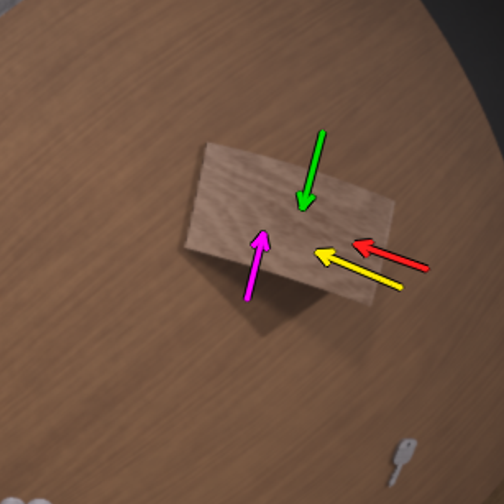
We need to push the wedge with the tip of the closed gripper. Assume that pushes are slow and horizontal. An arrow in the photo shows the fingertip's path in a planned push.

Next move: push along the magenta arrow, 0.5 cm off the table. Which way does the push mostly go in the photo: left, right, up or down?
up

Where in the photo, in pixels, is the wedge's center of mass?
(308, 229)

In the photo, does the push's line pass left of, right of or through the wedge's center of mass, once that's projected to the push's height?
Left of it

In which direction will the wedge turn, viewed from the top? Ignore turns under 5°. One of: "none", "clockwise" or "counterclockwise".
clockwise
